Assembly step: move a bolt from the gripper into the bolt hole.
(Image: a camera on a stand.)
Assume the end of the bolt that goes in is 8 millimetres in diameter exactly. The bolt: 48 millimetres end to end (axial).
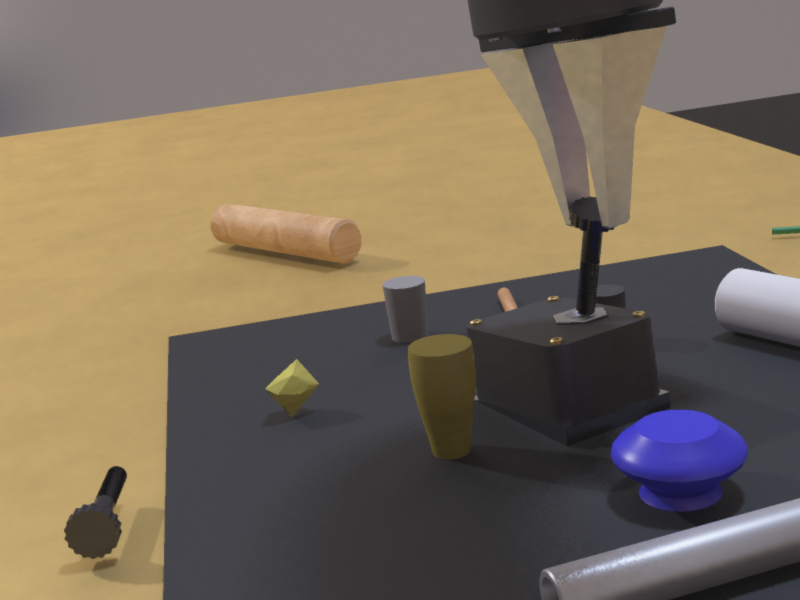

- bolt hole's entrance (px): (580, 314)
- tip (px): (585, 310)
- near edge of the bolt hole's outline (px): (580, 317)
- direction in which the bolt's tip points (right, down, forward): [0.01, 0.83, 0.56]
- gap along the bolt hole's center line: 0.0016 m
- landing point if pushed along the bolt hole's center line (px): (585, 314)
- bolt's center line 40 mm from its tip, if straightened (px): (571, 215)
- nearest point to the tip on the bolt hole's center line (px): (579, 310)

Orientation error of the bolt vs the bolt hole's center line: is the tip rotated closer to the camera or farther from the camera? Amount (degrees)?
farther, 21 degrees

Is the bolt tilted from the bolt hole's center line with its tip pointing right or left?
left

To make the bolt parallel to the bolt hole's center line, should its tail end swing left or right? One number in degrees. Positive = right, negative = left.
-11
